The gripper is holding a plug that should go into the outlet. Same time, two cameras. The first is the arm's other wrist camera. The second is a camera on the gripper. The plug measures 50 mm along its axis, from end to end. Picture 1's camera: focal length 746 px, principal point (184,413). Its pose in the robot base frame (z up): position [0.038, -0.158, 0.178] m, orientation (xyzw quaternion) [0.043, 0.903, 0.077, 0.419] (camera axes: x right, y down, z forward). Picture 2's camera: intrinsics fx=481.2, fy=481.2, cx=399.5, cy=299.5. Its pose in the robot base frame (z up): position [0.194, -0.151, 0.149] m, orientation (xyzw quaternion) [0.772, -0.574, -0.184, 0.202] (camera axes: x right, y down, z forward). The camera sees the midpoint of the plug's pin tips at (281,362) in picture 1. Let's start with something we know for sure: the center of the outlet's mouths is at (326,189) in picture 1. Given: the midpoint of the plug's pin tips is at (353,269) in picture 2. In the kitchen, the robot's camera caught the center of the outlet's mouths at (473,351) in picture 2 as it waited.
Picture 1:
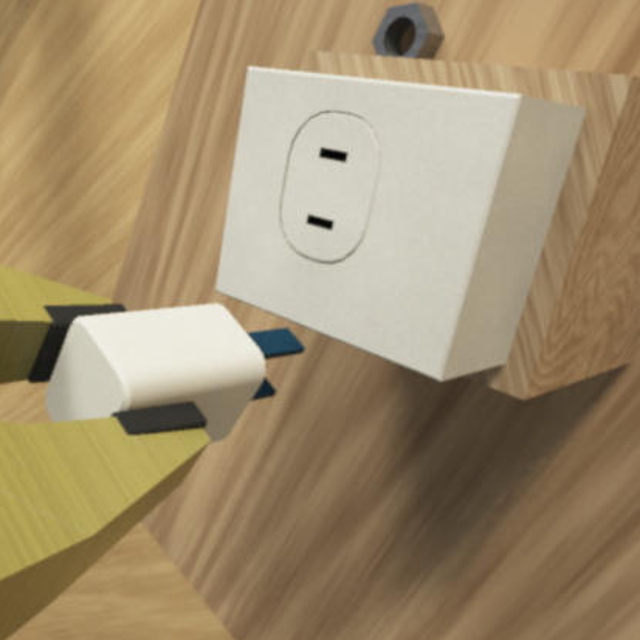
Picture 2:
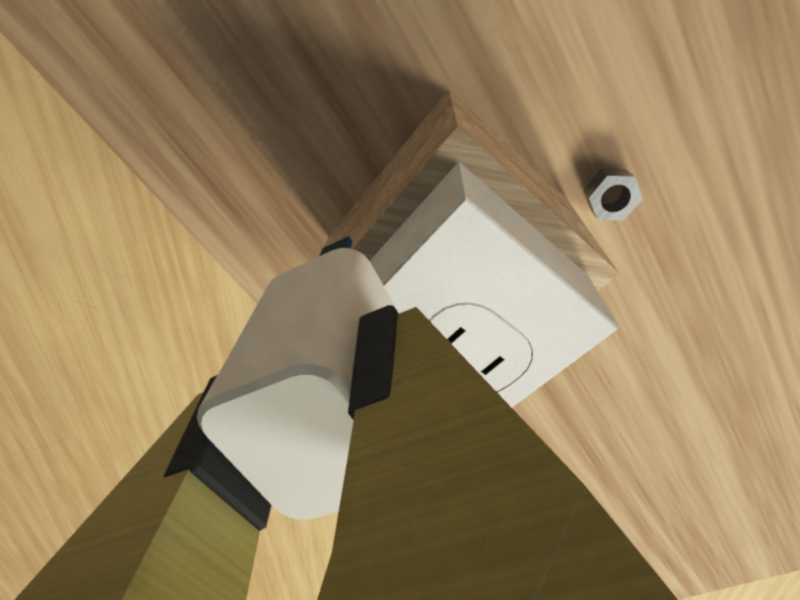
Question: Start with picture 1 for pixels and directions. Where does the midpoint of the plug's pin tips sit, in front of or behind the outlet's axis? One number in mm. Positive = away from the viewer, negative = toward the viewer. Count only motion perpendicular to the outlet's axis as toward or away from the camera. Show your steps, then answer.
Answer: Picture 1: tip at (281,362), outlet at (326,189)
Picture 2: tip at (353,269), outlet at (473,351)
Let g be the gap along the axis, d the offset away from picture 1's camera, and s the offset downward in picture 1
s ≈ 33.5 mm
In picture 1 it looks 6.5 mm out along the axis: 0.62 g + 0.77 d - 0.14 s = 6.5
In picture 2 it looks -19.8 mm out along the axis: 0.61 g - 0.68 d - 0.4 s = -19.8
Solving: g = 3.0 mm, d = 12.1 mm
Answer: 12.1
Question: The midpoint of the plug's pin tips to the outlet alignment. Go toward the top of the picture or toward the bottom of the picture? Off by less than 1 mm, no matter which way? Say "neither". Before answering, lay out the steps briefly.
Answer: Tip at (281,362), outlet at (326,189)
Gap along the axis ≈ 2.9 mm
Pushed straight in, it lands at (290,360)
Its miss has a component of 167.0 px toward the bottom of the picture
Scale that way ≈ 4.99 px/mm
Offset = 167.0 / 4.99 = 33.5 mm
Answer: up
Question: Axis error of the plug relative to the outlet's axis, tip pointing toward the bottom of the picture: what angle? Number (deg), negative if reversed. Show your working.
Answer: Tip at (281,362)
30 mm back along its center line: (171,381)
If it were straight, that would be at (173,383)
The difference has a component of 1.7 px toward the top of the picture
At about 5.36 px/mm, that's 1.7 / 5.36 = 0.3 mm
Its tail end leans asin(0.3 / 30) = 1° that way, so its tip points toward the bottom of the picture
Answer: 1
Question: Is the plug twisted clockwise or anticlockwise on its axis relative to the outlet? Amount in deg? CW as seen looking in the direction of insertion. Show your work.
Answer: Across its tip, its midline runs from (273,351) to (290,372)
Matched to the outlet, that would run from (271,357) to (292,367)
So it's rolled about 24° clockwise
Answer: 24° clockwise
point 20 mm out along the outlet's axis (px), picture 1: (255,187)
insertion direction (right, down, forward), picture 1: [0.75, -0.17, 0.64]
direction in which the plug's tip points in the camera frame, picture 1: [0.77, -0.16, 0.62]
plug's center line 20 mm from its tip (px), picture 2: (339,321)
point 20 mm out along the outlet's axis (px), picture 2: (481,412)
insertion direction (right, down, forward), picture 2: [0.05, -0.52, 0.85]
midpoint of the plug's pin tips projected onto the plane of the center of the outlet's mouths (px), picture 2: (354,262)
